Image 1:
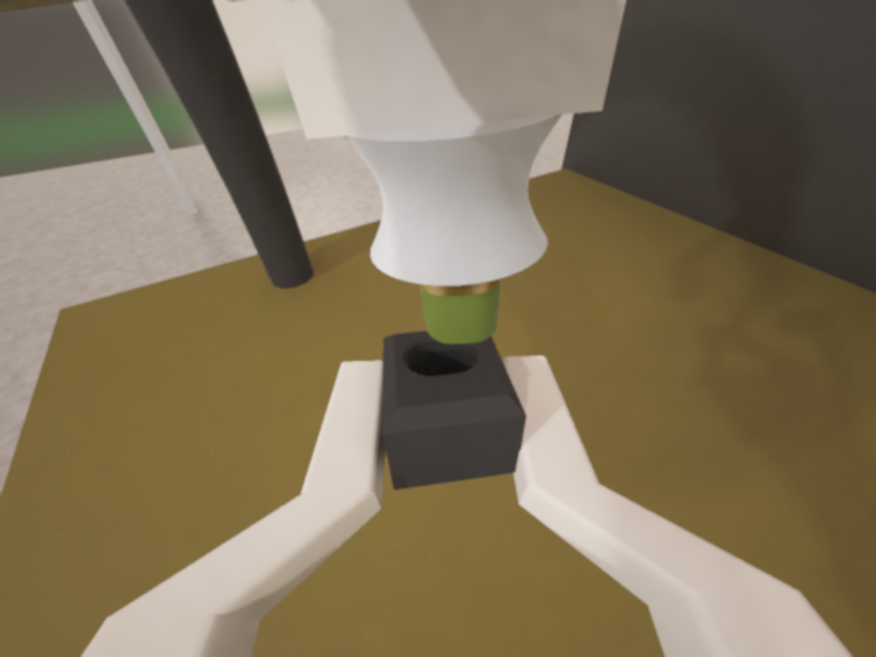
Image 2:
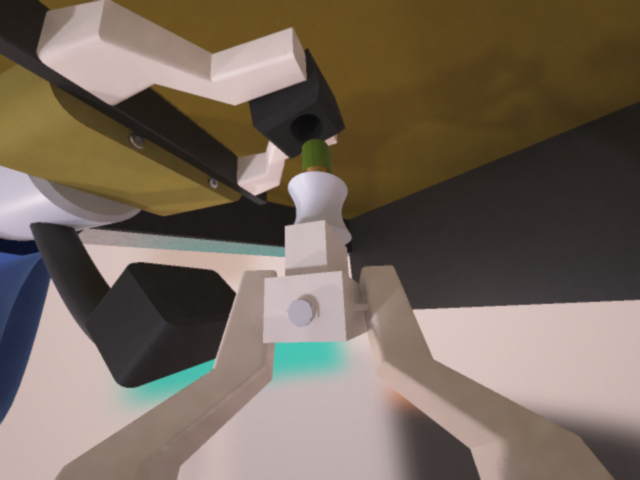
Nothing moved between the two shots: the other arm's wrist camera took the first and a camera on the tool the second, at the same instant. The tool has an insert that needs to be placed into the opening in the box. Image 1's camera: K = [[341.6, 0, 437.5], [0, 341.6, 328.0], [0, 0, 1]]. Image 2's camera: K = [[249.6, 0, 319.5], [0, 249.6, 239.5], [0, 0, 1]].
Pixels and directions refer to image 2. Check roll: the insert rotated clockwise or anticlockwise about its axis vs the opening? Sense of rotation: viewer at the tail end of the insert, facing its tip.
clockwise

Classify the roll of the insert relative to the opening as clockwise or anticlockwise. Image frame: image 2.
clockwise

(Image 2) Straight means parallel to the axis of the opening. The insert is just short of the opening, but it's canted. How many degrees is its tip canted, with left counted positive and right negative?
-11°

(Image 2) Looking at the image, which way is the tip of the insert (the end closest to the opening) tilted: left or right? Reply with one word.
right

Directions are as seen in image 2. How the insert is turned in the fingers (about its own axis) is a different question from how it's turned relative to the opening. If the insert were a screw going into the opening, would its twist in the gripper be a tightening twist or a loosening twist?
It would be a loosening twist of 18 degrees.

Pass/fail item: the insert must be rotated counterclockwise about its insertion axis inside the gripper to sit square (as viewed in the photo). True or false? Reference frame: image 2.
False

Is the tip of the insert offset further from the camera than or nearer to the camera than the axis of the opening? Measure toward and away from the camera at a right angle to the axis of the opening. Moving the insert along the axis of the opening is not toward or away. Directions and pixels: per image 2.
further

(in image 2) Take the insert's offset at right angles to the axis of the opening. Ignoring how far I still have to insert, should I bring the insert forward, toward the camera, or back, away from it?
I should bring it forward.
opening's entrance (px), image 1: [441, 354]
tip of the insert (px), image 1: [461, 324]
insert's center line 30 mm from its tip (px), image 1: [449, 111]
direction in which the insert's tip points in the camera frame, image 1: [0.09, 0.70, 0.71]
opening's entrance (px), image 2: [308, 130]
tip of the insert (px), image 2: [316, 150]
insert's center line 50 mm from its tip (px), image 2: [323, 309]
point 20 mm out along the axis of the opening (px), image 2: [323, 183]
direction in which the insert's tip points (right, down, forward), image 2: [-0.04, -0.95, 0.30]
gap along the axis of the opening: 5.8 mm
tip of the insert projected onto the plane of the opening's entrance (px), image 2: [312, 136]
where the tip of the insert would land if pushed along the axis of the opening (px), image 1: [461, 352]
